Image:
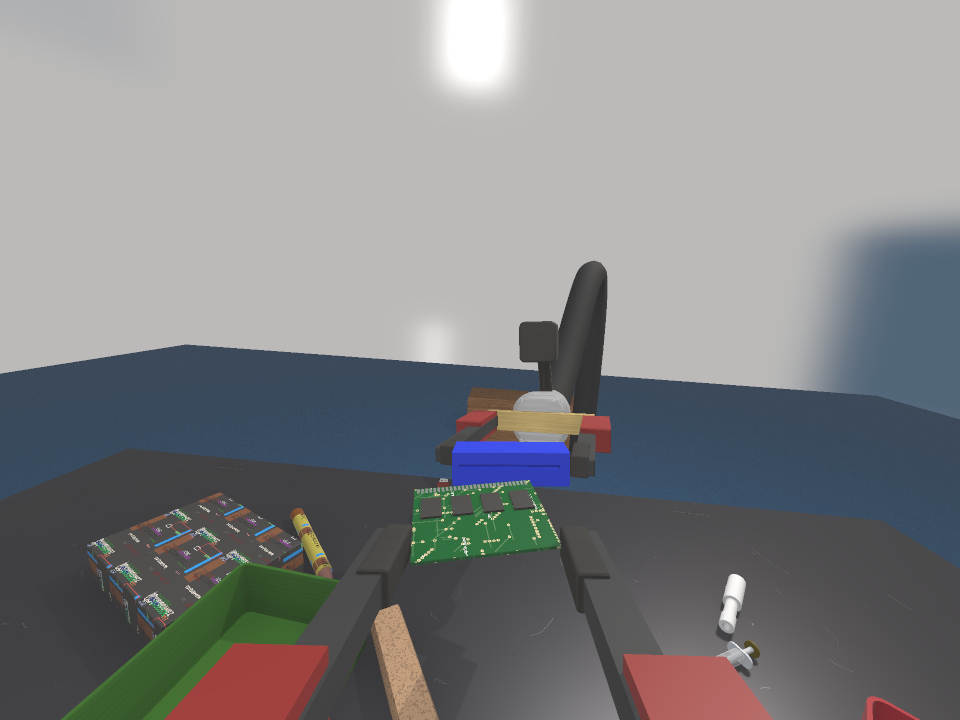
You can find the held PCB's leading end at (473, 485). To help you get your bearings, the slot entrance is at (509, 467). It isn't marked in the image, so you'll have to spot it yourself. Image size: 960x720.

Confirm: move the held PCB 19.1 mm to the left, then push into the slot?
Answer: No. That move goes the wrong way. Tilt the held PCB's rear end 12 deg to the left and 10 deg toward the viewer, pivoting on its leading end. Shift the held PCB 19.1 mm to the right. Then push it straight in.

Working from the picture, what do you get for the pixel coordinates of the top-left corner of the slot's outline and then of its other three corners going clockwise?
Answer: (458, 464), (560, 465), (560, 470), (458, 469)

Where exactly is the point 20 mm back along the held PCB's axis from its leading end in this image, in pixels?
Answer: (478, 510)

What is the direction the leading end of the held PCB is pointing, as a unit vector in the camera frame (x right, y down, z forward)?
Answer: [-0.15, -0.22, 0.96]

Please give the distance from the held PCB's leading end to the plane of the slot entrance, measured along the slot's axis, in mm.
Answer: 32.8

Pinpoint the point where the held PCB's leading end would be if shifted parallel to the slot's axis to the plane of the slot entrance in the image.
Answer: (477, 464)

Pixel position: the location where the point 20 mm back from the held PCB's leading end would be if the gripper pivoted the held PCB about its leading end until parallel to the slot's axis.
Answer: (470, 502)
